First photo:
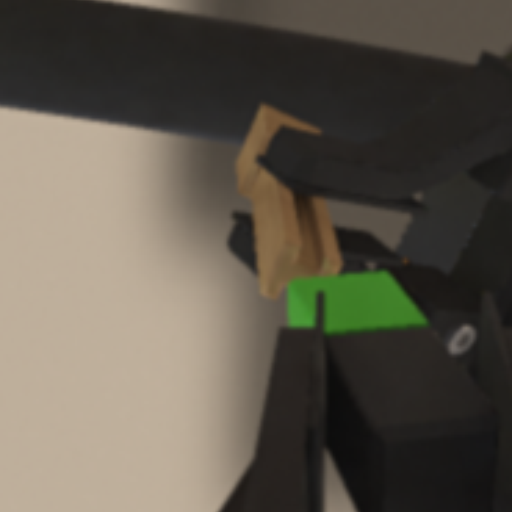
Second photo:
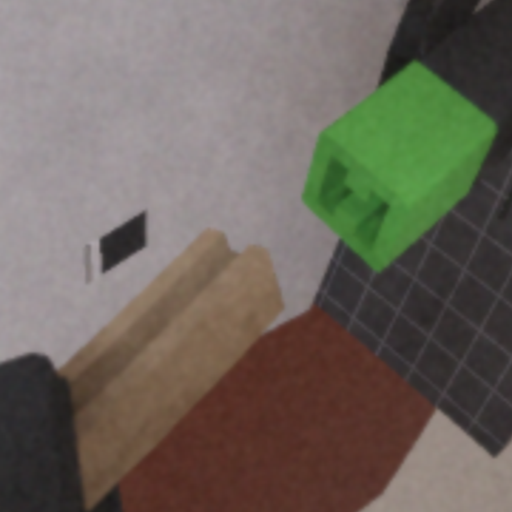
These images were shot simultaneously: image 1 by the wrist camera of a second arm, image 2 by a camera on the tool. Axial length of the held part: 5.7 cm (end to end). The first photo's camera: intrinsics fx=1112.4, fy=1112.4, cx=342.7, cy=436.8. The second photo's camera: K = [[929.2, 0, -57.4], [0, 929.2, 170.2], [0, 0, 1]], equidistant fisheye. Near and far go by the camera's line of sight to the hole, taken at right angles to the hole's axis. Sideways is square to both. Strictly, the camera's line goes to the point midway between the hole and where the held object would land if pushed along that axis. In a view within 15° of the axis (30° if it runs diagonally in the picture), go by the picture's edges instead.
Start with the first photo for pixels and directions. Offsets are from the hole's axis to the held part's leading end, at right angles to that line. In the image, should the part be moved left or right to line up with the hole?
Right
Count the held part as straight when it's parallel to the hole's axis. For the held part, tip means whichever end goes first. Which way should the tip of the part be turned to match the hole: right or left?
Right
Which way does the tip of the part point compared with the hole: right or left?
Left
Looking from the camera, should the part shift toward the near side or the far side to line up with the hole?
Far side
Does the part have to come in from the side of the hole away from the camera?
No
